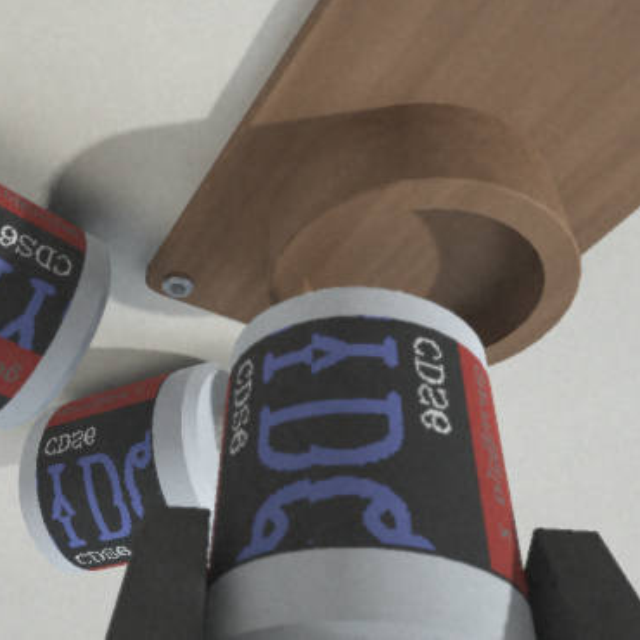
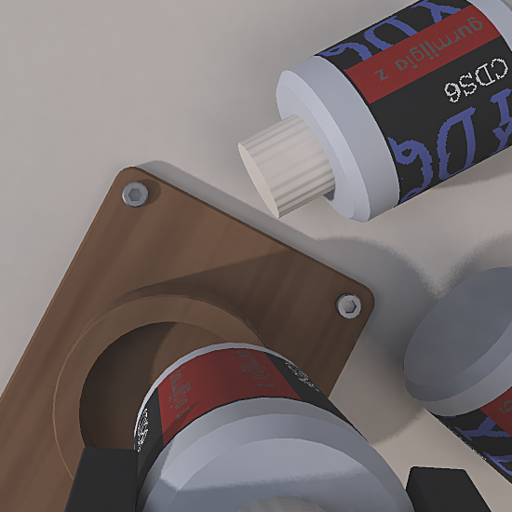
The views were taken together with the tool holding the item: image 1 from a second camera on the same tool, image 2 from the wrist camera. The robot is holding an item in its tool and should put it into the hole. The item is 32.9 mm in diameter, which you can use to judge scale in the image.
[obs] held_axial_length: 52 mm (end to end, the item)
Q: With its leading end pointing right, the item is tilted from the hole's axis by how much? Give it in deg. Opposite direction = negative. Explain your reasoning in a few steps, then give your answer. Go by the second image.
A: Leading end at (231, 437)
20 mm back along its center line: (251, 490)
If it were straight, that would be at (245, 490)
The difference has a component of 5.4 px right
At about 7.17 px/mm, that's 5.4 / 7.17 = 0.8 mm
Its rear end leans asin(0.8 / 20) = 2° that way, so its leading end points left
Answer: -2
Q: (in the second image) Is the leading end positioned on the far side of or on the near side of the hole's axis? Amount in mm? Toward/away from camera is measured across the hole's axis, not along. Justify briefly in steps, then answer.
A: The second image: leading end at (231, 437), hole at (170, 413)
The first image: leading end at (355, 357), hole at (421, 293)
Let g be the gap along the axis, d the offset away from the second image's camera, and s the offset to the right in the second image
s ≈ 10.0 mm
In the second image it looks 4.3 mm out along the axis: 0.31 g + 0.94 d - 0.12 s = 4.3
In the first image it looks 7.1 mm out along the axis: 0.77 g - 0.63 d - 0.05 s = 7.1
Solving: g = 11.5 mm, d = 2.0 mm
Answer: far side, 2.0 mm
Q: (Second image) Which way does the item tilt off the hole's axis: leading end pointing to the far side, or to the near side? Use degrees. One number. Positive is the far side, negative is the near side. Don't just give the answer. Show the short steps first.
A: If it were straight, the item would be seen about 21° from end-on
It's seen about 21° from end-on
Its rear end leans 21 - 21 = 0°
Answer: 0
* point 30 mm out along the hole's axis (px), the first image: (454, 495)
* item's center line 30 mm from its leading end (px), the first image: (363, 596)
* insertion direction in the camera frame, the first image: [0.04, -0.67, 0.74]
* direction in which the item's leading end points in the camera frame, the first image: [0.08, -0.67, 0.74]
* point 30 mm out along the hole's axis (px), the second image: (172, 482)
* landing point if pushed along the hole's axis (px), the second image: (224, 415)
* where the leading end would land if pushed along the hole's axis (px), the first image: (350, 290)
